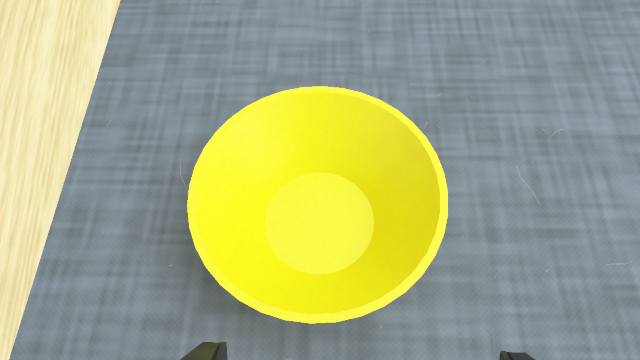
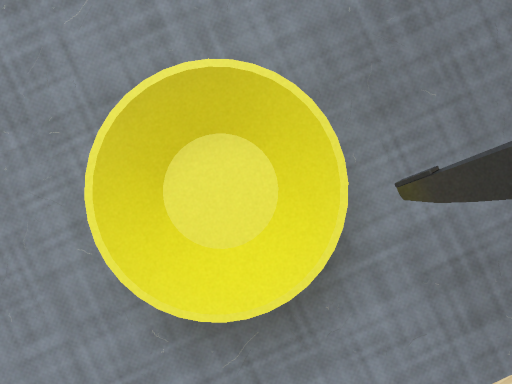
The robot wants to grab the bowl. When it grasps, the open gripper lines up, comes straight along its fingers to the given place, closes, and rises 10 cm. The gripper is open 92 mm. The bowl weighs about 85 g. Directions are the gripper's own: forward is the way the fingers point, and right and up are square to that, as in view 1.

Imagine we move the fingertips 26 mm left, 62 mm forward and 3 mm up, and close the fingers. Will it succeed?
No.
